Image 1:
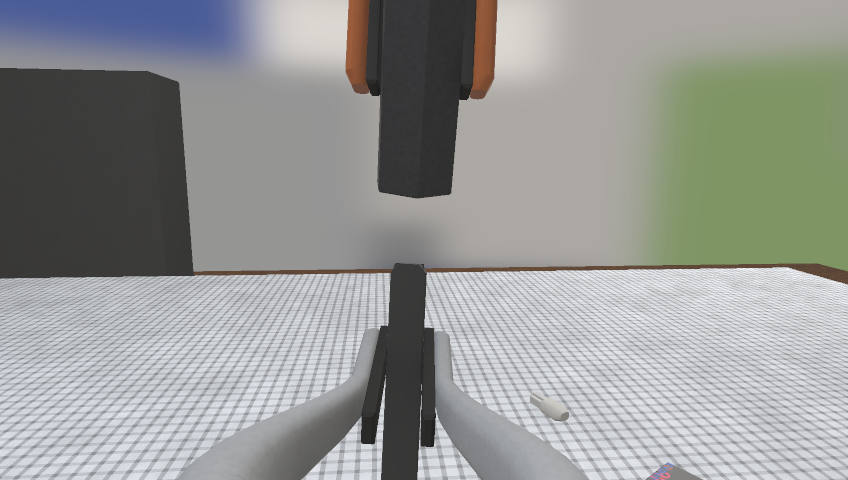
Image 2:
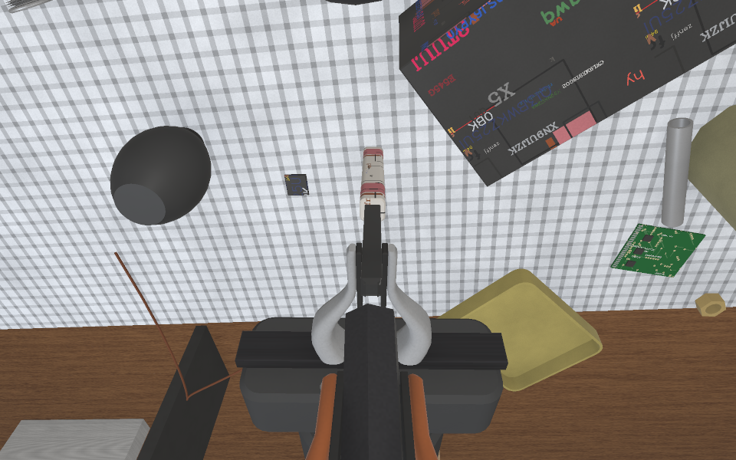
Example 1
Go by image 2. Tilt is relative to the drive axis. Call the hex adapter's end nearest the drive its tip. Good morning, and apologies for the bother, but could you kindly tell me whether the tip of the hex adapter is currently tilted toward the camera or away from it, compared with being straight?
Toward
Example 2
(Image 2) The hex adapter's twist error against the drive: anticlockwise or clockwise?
The twist error is anticlockwise.
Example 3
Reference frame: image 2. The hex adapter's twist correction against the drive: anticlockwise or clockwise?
The twist correction is clockwise.
